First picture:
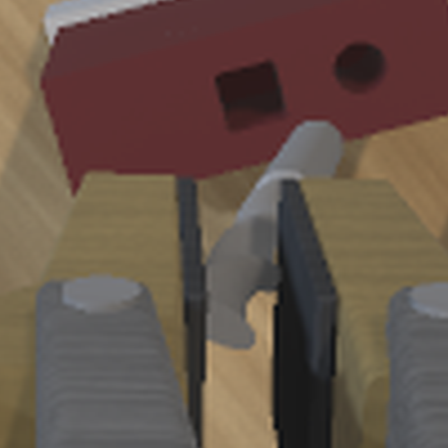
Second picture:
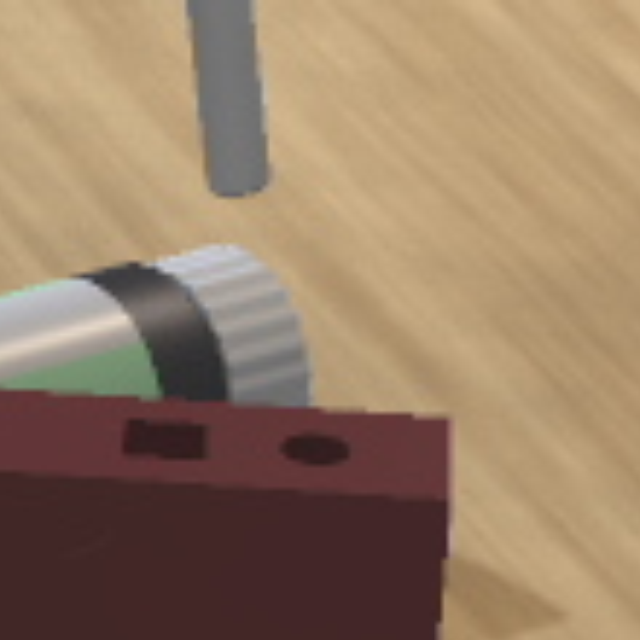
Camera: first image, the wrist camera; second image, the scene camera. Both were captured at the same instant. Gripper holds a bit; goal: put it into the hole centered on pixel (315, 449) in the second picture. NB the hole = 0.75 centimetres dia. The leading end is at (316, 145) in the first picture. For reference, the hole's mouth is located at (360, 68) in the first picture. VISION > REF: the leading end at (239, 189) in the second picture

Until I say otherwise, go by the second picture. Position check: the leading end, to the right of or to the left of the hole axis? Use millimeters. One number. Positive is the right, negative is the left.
-9.8

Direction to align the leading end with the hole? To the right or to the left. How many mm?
Right, 9.8 mm

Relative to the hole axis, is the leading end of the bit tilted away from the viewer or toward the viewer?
Toward

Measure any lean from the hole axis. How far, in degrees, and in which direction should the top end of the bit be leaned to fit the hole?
10° to the right

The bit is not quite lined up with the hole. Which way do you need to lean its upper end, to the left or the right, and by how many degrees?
To the right, 10°

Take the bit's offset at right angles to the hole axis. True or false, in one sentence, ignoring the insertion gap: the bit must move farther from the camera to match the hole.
True, it must move farther from the camera.
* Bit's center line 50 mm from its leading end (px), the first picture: (265, 235)
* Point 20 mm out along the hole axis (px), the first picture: (381, 99)
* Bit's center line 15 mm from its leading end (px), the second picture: (223, 42)
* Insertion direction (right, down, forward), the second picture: [-0.04, 0.80, 0.60]
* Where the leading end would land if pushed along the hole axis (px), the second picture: (222, 449)
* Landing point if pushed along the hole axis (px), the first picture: (295, 95)
